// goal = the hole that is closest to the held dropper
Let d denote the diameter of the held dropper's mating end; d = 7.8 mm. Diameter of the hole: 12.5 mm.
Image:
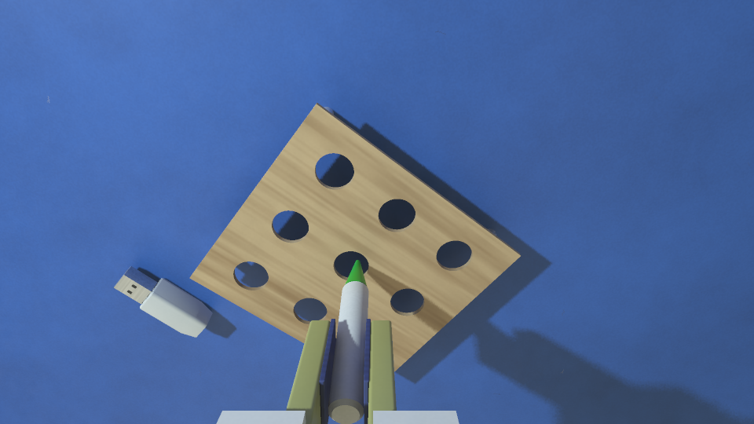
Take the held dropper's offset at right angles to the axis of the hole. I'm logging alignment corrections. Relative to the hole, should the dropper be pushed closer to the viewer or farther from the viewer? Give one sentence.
It should be pushed farther from the viewer.
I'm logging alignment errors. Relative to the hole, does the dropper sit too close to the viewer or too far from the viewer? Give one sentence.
It sits too close to the viewer.
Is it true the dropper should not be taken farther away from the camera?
No
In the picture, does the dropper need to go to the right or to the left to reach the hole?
It needs to go to the left.
